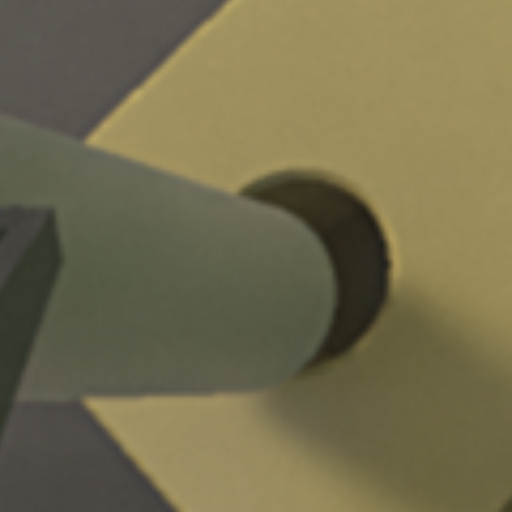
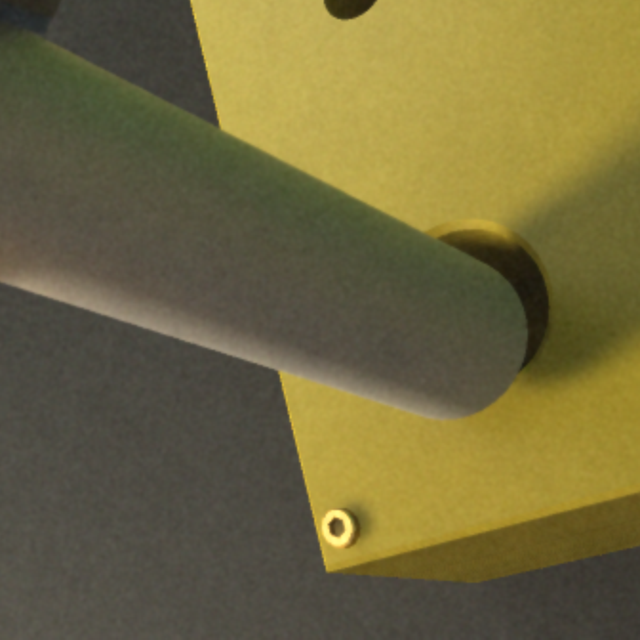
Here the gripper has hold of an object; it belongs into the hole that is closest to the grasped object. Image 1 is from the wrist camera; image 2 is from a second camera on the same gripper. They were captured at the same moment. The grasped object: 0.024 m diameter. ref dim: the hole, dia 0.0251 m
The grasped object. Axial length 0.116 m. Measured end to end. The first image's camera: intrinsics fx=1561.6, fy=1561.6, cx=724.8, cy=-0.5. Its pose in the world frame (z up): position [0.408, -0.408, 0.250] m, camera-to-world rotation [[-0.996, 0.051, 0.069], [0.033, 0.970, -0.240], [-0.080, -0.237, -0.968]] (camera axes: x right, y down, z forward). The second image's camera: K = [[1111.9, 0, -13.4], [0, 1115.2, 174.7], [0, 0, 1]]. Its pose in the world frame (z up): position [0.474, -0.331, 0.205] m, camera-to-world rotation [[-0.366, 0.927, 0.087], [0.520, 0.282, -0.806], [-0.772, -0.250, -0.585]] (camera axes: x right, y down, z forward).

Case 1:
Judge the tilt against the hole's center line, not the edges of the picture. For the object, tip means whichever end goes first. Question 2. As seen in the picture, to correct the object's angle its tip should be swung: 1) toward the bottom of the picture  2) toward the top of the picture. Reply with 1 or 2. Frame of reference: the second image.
2

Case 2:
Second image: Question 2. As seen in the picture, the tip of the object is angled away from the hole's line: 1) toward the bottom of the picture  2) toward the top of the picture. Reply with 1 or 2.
1

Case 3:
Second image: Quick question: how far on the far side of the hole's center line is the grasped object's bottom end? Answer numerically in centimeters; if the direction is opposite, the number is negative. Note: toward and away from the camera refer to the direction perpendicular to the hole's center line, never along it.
-0.31

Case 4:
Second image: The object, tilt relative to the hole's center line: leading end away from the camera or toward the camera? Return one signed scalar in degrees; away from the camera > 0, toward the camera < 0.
1

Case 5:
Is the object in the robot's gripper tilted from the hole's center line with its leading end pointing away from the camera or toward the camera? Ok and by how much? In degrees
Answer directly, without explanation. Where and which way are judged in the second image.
Away, 1 deg
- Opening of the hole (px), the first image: (295, 272)
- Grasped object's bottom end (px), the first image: (241, 298)
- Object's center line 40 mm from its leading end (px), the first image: (111, 278)
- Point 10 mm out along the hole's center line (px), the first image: (268, 266)
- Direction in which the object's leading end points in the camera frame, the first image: [0.03, 0.24, 0.97]
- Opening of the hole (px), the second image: (460, 308)
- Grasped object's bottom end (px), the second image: (444, 336)
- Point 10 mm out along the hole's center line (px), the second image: (425, 295)
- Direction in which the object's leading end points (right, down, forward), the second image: [0.75, 0.29, 0.59]
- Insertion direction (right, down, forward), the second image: [0.77, 0.25, 0.58]
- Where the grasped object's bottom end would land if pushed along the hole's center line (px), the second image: (469, 344)
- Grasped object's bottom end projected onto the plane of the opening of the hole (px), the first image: (262, 301)
